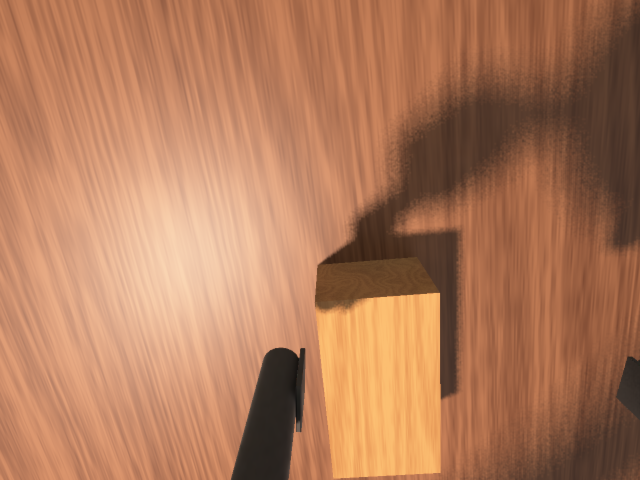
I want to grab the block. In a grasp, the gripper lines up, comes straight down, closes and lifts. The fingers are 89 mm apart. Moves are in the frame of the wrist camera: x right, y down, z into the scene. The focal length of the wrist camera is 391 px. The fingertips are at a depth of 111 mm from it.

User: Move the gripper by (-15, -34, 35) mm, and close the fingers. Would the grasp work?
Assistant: No

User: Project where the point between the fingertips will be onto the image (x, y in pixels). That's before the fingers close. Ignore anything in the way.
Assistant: (386, 250)

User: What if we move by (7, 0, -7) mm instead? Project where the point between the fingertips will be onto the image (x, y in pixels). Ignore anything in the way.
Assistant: (497, 381)

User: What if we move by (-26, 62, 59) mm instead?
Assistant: (352, 470)
